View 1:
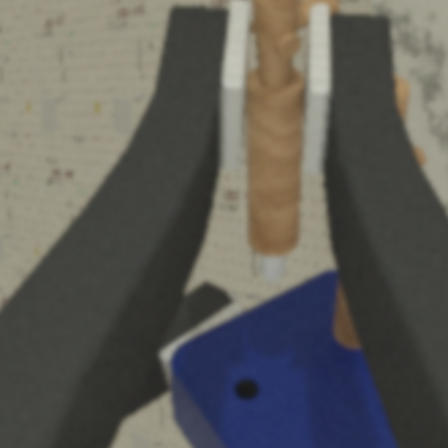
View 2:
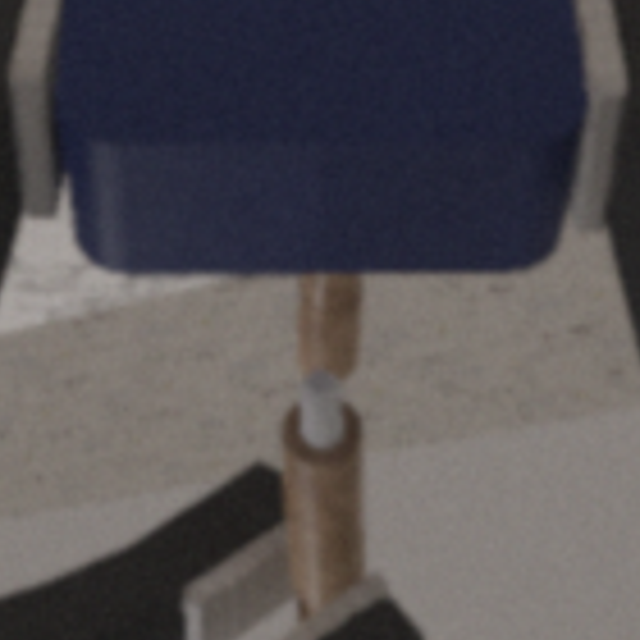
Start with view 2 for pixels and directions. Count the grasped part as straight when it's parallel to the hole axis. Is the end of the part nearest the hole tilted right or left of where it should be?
left
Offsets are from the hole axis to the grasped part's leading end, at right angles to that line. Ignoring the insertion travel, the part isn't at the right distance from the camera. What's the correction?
Bring it closer to the camera.
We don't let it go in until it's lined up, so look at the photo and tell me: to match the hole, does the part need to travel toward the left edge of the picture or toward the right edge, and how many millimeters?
Toward the right edge, 2.2 mm
